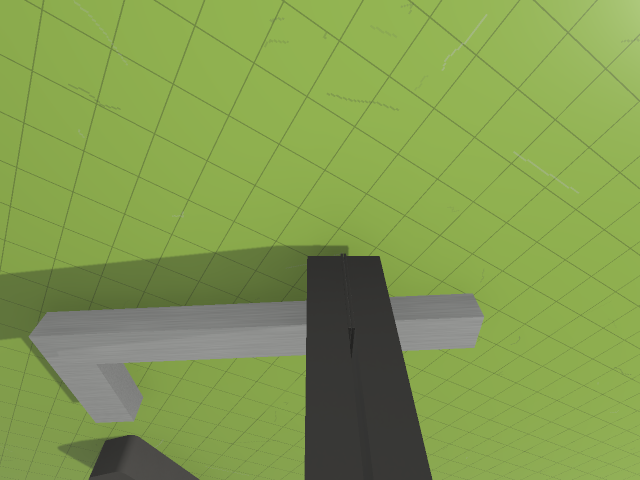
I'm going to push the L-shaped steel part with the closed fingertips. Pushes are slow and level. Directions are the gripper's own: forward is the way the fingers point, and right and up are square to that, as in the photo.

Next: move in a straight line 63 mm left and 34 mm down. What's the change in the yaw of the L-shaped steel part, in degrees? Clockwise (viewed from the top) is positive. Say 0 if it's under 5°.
0
